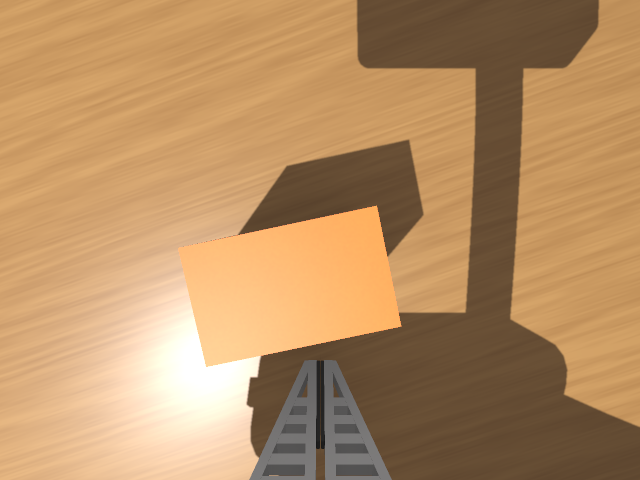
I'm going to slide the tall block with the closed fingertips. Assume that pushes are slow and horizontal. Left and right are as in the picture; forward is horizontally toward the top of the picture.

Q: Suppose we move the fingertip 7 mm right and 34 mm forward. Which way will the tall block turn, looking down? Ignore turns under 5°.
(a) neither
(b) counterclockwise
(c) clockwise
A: b

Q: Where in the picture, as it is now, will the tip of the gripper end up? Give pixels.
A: (340, 271)

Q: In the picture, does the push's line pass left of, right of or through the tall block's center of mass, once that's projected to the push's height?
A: Right of it
